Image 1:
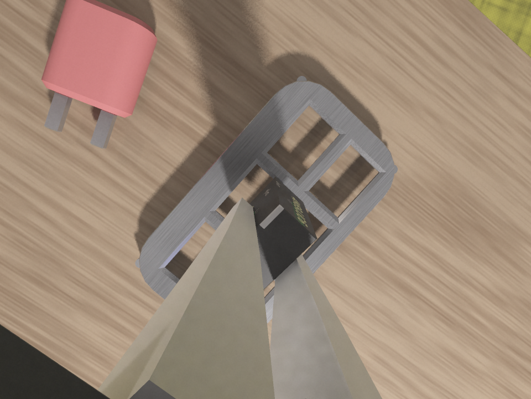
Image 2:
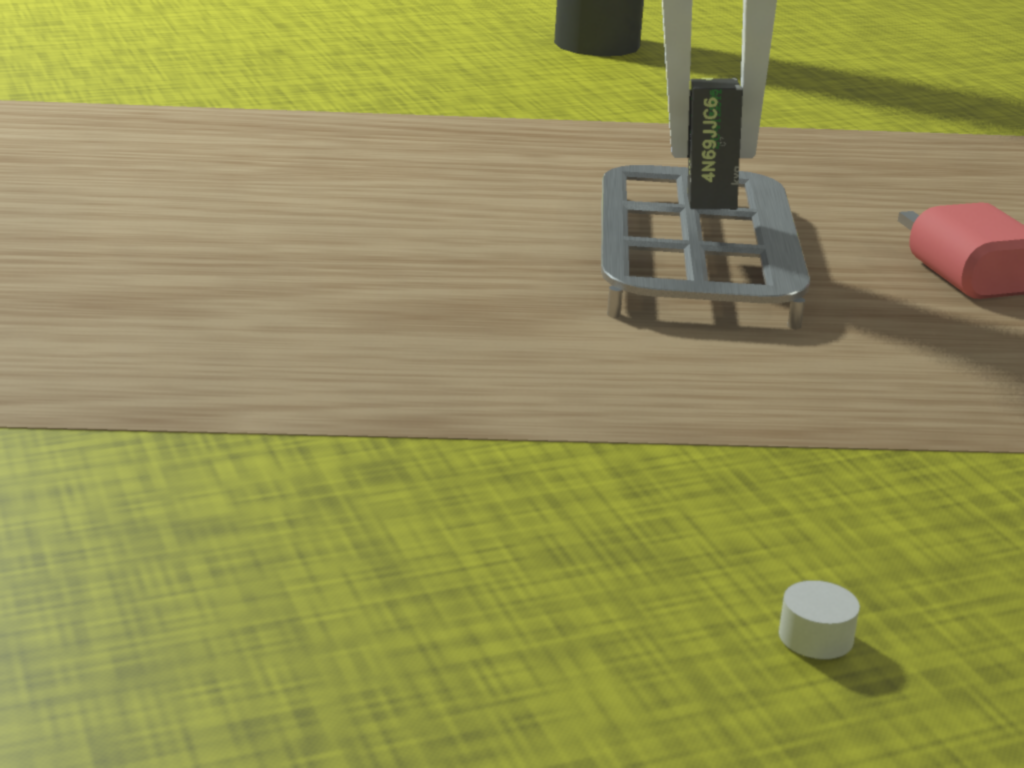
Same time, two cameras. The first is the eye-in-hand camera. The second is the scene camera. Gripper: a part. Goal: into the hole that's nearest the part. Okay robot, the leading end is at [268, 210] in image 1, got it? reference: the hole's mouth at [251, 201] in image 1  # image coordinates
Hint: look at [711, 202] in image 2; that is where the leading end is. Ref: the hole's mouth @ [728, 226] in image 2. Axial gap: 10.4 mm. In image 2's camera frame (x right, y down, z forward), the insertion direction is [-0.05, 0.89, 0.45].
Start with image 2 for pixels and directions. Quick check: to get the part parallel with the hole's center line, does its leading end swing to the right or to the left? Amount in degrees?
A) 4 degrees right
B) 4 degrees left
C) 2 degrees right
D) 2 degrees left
B
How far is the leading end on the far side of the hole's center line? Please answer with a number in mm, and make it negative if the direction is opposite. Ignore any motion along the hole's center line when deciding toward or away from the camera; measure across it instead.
-3.8
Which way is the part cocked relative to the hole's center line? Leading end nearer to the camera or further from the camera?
Nearer
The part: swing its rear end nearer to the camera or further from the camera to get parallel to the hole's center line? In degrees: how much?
Nearer, 9 degrees
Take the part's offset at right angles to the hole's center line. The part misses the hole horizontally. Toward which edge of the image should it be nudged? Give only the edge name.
right
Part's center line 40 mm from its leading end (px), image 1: [269, 244]
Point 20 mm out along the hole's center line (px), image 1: [252, 207]
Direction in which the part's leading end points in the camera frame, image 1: [0.00, -0.27, 0.96]
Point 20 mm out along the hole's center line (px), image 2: [734, 177]
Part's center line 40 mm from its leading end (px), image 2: [715, 97]
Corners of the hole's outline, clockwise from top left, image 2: [699, 210], [752, 213], [759, 242], [703, 239]
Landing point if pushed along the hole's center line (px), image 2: [709, 227]
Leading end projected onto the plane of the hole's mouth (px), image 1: [267, 207]
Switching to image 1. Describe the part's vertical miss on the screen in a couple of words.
Too far down
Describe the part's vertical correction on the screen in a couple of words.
Move it up
